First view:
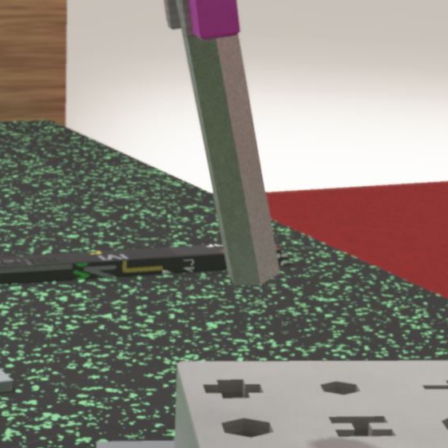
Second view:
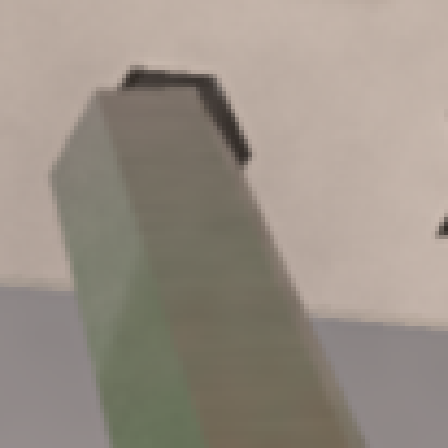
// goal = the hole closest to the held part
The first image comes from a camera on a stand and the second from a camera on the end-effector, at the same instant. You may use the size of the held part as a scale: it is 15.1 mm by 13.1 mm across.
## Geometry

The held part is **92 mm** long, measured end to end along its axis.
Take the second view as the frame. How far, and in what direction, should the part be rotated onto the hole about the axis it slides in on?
5.8 degrees clockwise
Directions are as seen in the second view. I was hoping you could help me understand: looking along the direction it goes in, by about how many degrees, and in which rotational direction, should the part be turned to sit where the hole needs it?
5.8° clockwise
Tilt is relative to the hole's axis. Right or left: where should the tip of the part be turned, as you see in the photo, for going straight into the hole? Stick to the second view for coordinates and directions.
right
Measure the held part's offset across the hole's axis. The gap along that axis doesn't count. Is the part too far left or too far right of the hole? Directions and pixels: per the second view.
right
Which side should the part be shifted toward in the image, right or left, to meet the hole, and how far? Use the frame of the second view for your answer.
Left, 0.8 mm
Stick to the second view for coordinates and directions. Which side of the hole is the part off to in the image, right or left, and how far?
Right, 0.8 mm
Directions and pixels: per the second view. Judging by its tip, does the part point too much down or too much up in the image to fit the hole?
up
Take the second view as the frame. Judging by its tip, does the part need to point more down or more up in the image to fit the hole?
down
